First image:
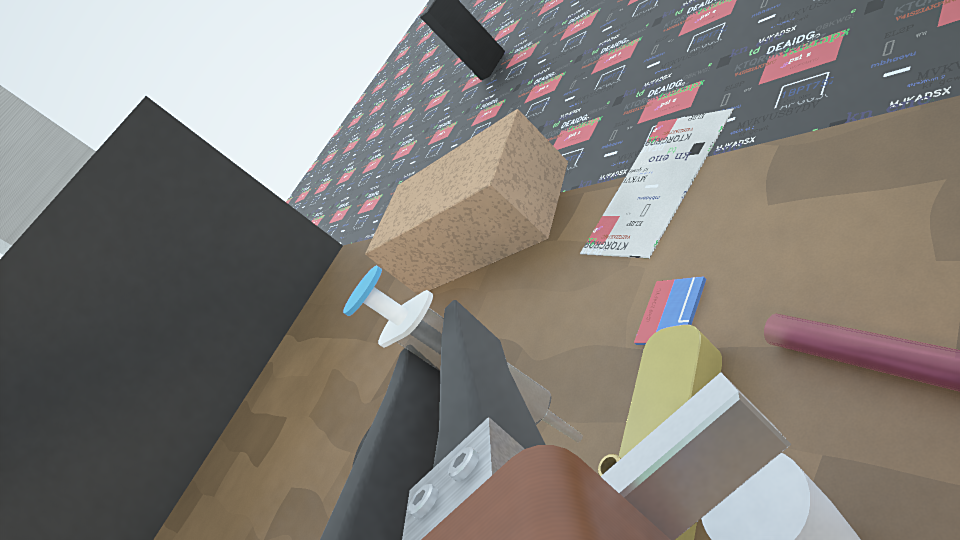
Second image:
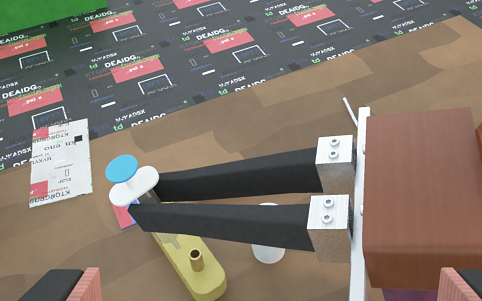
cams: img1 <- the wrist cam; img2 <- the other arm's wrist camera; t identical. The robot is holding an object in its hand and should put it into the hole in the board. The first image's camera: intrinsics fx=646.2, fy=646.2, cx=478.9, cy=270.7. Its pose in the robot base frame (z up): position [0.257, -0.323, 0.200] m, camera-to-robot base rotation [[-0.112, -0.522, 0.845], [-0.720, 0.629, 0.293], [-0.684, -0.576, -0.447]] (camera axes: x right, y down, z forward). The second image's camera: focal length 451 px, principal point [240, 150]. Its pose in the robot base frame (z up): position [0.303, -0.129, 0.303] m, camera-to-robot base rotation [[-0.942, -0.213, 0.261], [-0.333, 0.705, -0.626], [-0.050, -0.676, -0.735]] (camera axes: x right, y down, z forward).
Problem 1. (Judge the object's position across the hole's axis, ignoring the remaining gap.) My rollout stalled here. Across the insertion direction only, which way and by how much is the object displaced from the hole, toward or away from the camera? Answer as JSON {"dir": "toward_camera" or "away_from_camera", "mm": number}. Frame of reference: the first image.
{"dir": "away_from_camera", "mm": 9.5}
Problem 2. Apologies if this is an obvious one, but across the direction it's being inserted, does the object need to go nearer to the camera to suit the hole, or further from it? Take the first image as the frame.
nearer
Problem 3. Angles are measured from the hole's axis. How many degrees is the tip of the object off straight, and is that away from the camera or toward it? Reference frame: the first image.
10.2°, toward the camera
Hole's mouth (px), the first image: [608, 466]
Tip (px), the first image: [579, 438]
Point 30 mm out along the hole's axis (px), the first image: [547, 421]
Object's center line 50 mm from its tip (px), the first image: [458, 356]
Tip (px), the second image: [178, 247]
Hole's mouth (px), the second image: [194, 253]
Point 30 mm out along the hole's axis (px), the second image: [188, 228]
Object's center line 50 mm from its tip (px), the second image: [148, 206]
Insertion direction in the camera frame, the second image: [0.05, 0.68, 0.73]
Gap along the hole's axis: 7.8 mm
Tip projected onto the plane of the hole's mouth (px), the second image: [180, 253]
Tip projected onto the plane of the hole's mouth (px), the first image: [594, 449]
